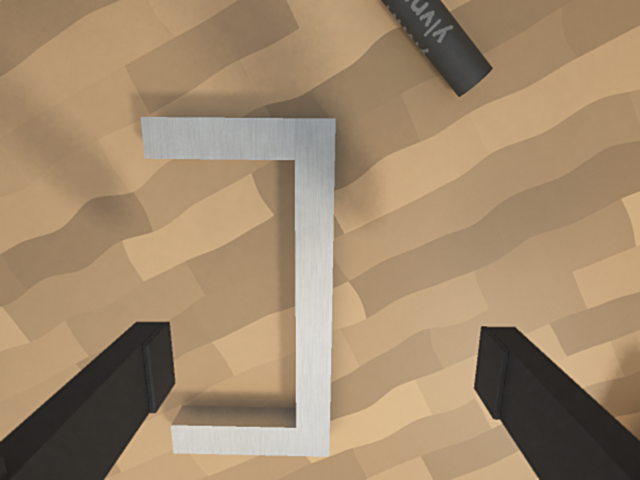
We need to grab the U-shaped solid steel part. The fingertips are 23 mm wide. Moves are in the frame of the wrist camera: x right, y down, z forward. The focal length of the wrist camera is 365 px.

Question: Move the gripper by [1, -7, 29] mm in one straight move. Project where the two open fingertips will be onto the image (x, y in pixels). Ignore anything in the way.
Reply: [202, 314] and [447, 317]

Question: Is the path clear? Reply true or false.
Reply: true

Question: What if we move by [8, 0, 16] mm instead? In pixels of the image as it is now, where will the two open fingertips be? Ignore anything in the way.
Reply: [212, 339] and [479, 343]

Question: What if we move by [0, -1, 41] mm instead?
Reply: [210, 322] and [436, 326]
